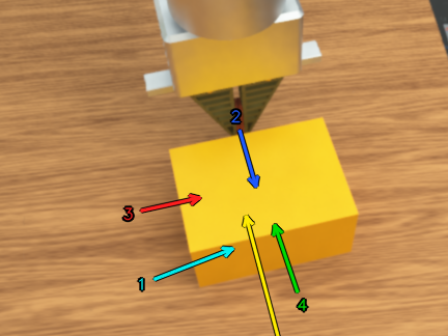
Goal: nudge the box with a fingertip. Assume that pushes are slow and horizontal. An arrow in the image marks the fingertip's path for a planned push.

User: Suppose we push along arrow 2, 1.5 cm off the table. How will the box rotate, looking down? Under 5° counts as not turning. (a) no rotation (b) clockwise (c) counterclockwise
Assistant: a
